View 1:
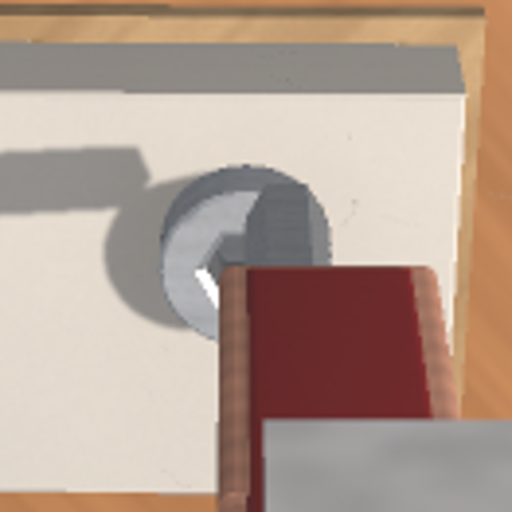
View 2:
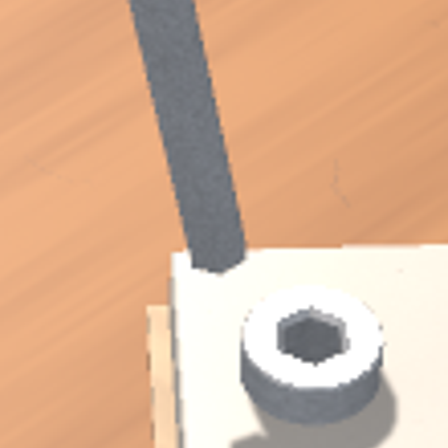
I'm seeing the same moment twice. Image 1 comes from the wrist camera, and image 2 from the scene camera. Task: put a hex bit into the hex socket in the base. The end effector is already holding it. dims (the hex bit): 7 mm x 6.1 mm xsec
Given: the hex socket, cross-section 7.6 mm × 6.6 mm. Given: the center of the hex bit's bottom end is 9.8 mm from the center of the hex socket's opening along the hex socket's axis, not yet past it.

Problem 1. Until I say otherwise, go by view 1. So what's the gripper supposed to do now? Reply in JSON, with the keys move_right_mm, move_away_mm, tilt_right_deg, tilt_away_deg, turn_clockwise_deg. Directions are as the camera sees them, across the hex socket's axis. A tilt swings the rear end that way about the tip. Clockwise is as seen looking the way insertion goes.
{"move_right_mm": -3.6, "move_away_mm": 10.5, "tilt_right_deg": 0, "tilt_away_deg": 10, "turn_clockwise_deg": 0}
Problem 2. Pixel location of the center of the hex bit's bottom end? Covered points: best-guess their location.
x=285, y=216
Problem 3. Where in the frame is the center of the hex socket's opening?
x=245, y=272
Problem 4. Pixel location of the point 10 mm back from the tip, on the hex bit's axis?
x=287, y=250
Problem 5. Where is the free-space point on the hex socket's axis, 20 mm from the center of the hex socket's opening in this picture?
x=243, y=381
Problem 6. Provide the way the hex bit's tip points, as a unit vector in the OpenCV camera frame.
[0.01, -0.38, 0.93]
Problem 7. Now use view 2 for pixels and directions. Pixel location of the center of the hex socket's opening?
x=312, y=335
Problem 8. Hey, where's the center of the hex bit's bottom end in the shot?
x=219, y=255
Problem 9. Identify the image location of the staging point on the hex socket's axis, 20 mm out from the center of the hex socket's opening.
x=321, y=209
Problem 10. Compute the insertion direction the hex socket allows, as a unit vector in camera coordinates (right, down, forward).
[-0.04, 0.66, 0.75]
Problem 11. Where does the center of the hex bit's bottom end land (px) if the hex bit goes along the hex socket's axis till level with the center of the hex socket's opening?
x=217, y=315
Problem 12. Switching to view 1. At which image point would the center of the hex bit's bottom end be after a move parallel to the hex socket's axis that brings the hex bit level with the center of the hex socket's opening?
x=285, y=168
